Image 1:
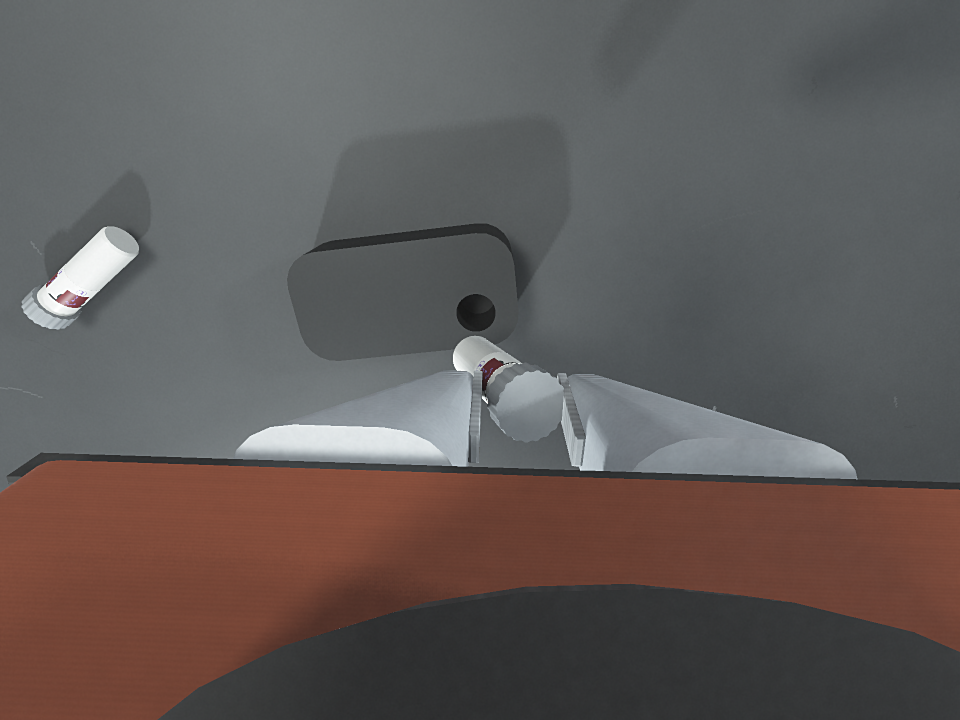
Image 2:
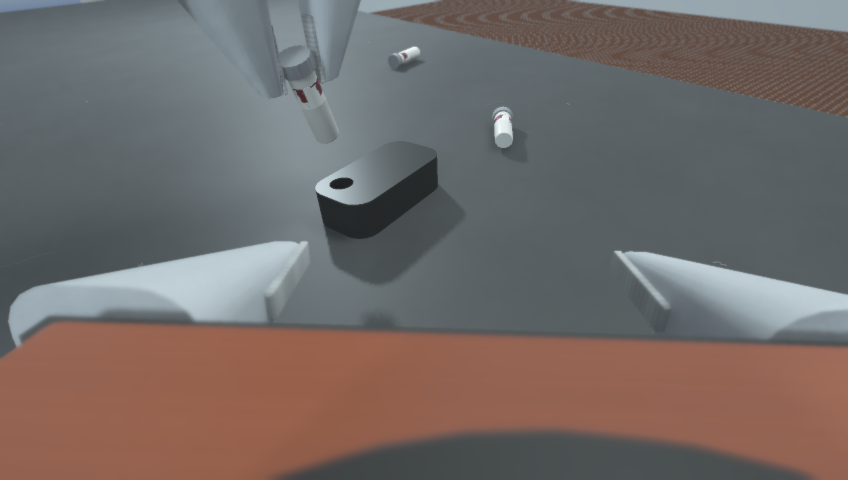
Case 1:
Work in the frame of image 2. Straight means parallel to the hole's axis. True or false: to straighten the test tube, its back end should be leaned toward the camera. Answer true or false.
false

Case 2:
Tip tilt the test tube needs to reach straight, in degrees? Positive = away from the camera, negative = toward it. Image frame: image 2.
-17°

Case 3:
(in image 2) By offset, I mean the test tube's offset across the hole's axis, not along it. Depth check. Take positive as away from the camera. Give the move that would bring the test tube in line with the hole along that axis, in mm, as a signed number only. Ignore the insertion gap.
-3.8

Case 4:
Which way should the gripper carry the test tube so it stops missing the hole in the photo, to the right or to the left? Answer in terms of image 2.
It should carry it to the right.

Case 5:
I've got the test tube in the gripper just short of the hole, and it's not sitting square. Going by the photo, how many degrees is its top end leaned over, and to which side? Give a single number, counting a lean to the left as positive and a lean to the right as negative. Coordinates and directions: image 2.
10°
